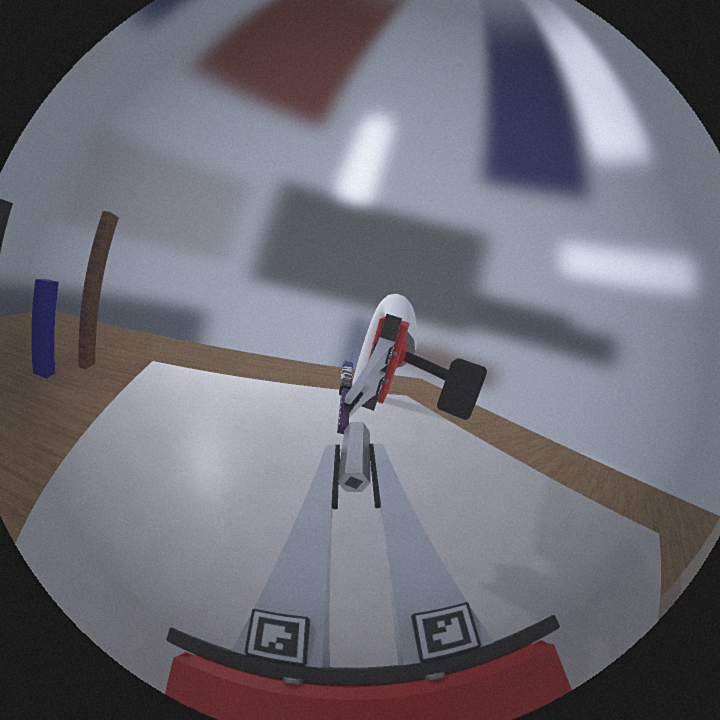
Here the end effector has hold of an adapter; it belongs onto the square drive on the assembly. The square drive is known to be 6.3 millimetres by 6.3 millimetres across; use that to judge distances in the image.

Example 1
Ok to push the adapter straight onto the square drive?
Not yet. Swing the adapter's tail end 2.7 degrees right, pivoting on its leading end. Roll it 16.6 degrees counterclockwise, as seen from its tail end. Shift the adapter 8.7 mm left and 0.7 mm away from the camera. Then guide it straight on.
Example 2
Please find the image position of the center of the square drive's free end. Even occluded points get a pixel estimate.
(342, 430)
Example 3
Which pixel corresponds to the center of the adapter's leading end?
(356, 430)
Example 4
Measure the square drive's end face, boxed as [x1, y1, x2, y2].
[336, 425, 348, 434]
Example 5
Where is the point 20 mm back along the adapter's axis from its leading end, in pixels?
(355, 451)
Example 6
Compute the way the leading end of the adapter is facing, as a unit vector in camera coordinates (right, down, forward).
[0.01, -0.26, 0.97]
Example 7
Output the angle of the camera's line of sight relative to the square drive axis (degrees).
36.5
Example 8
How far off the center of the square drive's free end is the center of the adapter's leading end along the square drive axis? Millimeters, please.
1.4 mm
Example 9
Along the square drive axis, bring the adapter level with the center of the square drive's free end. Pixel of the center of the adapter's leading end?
(356, 429)
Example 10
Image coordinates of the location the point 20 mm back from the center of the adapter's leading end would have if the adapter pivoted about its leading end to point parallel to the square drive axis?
(357, 452)
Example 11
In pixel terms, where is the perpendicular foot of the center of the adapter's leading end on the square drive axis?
(342, 431)
